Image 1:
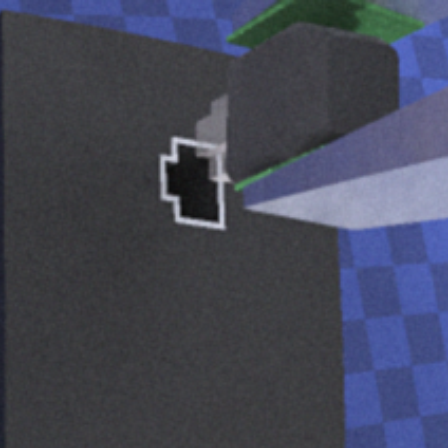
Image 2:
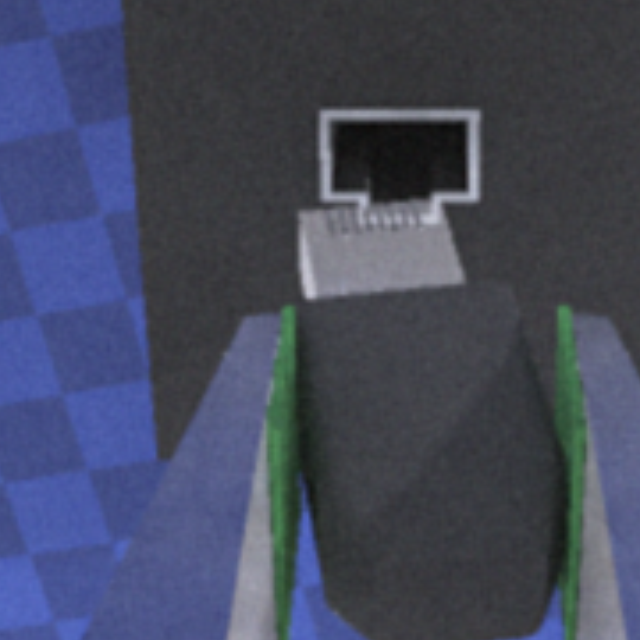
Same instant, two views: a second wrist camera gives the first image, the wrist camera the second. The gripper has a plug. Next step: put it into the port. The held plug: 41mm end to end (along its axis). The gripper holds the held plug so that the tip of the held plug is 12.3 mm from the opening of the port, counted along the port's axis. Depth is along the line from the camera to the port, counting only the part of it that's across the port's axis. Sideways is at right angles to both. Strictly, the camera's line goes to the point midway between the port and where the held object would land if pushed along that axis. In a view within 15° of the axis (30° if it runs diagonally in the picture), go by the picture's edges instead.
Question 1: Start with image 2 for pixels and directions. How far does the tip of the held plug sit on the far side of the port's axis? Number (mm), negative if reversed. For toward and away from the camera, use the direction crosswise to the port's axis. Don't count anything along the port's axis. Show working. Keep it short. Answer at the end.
Image 2: tip at [369, 235], port at [399, 155]
Image 1: tip at [230, 143], port at [198, 183]
Let g be the gap along the axis, d the offset away from image 2's camera, and s the offset to the right in image 2
s ≈ -2.2 mm
In image 2 it looks 6.7 mm out along the axis: 0.41 g + 0.91 d + 0.01 s = 6.7
In image 1 it looks 7.0 mm out along the axis: 0.59 g - 0.66 d - 0.46 s = 7.0
Solving: g = 12.2 mm, d = 1.9 mm
So: +1.9
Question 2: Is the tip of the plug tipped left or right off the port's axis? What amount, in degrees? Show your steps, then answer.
Tip at [369, 235]
30 mm back along its center line: [433, 489]
If it were straight, that would be at [358, 431]
The difference has a component of 77.8 px right
At about 14.24 px/mm, that's 77.8 / 14.24 = 5.5 mm
Its back end leans asin(5.5 / 30) = 11° that way, so its tip points left
So: 11 degrees left
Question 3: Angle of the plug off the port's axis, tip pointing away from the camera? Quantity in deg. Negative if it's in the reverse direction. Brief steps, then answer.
Tip at [369, 235]
30 mm back along its center line: [433, 489]
If it were straight, that would be at [358, 431]
The difference has a component of 62.3 px away from the camera
At about 11.87 px/mm, that's 62.3 / 11.87 = 5.2 mm
Its back end leans asin(5.2 / 30) = 10° that way, so its tip points towards the camera
So: -10
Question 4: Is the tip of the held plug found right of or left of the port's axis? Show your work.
Tip at [369, 235], port at [399, 155]
Gap along the axis ≈ 12.3 mm
Pushed straight in, it lands at [373, 173]
Its miss has a component of 25.5 px left
Scale that way ≈ 11.36 px/mm
Offset = 25.5 / 11.36 = 2.2 mm
So: Left
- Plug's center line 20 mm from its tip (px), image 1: [287, 119]
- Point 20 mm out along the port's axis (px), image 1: [271, 144]
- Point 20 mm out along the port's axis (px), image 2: [396, 260]
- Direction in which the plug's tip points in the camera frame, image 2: [-0.17, -0.69, 0.70]
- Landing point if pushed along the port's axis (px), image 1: [188, 167]
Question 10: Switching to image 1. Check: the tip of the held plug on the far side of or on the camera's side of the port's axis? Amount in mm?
0.2 mm to the camera's side
